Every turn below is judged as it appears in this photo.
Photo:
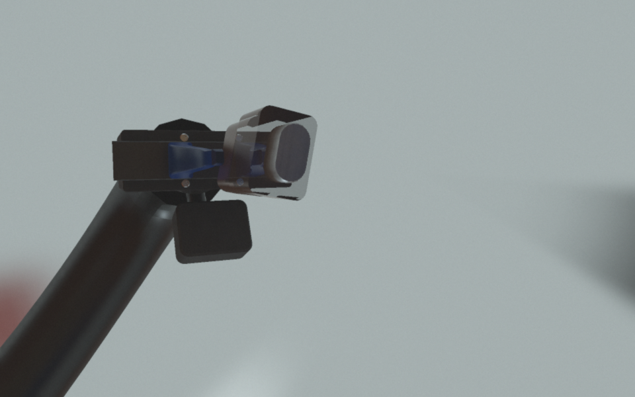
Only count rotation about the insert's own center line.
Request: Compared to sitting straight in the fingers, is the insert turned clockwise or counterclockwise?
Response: Clockwise
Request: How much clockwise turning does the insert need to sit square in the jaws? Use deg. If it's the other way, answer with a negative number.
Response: -12
